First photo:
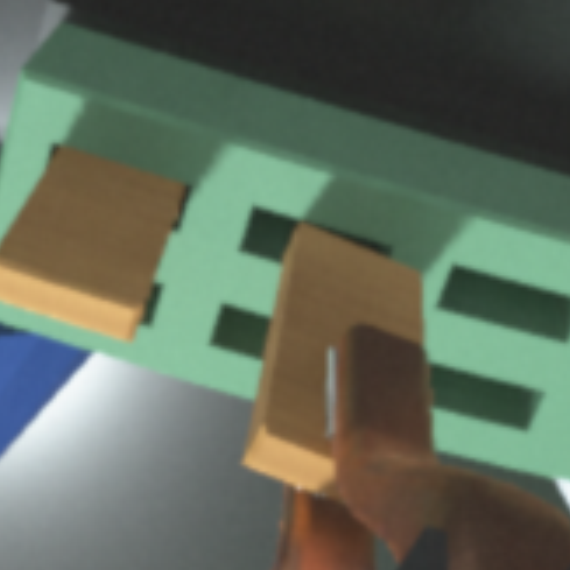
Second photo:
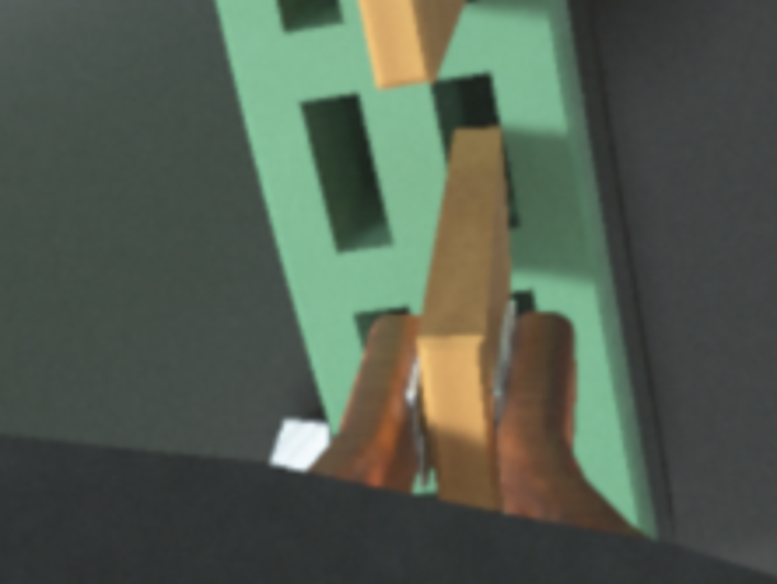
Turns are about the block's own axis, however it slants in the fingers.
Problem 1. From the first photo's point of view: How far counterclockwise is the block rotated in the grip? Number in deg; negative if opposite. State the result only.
0
